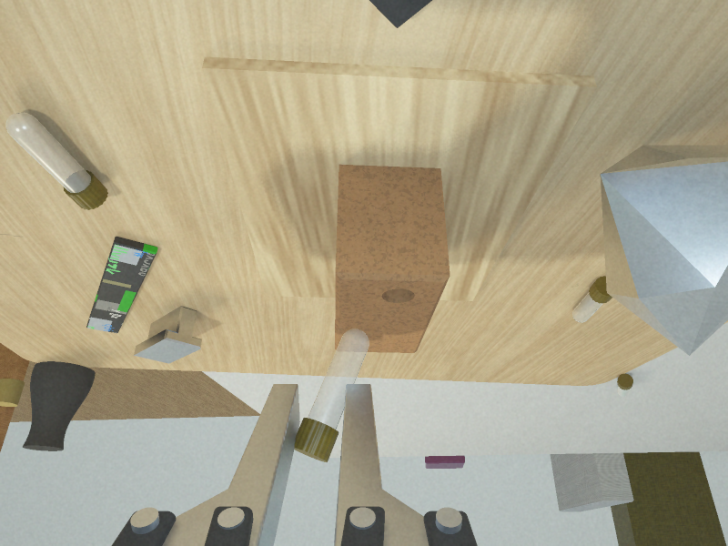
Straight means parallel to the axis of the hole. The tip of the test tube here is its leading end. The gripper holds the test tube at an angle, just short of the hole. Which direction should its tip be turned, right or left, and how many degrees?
Left, 21 degrees

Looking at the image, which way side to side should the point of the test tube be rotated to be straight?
Left

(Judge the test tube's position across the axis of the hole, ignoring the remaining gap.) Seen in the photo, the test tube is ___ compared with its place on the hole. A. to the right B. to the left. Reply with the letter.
B

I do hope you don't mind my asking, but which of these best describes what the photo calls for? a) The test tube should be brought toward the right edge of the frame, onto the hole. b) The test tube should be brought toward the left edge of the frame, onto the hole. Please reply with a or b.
a

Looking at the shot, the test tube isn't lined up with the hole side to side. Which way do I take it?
Right

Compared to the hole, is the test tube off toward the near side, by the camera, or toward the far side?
Toward the far side, 2.2 mm.

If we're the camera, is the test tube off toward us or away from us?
away from us
